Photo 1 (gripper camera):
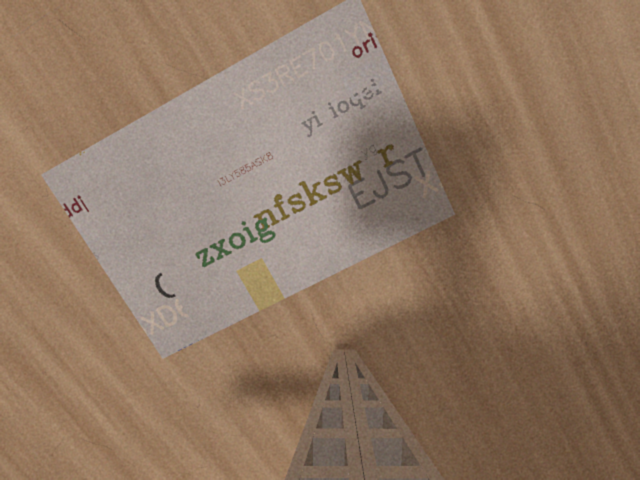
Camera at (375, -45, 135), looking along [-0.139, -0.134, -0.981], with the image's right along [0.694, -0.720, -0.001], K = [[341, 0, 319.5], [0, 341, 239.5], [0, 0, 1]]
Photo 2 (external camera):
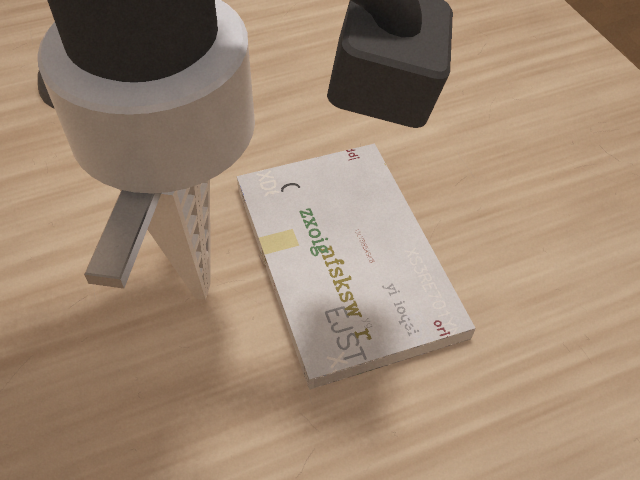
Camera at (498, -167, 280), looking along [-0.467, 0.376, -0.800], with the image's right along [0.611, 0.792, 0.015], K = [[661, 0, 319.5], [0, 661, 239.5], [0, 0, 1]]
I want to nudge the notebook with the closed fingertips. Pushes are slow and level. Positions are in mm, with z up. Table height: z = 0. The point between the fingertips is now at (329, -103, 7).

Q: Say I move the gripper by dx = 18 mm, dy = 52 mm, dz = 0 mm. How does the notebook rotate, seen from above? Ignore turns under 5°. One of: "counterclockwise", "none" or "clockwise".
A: none
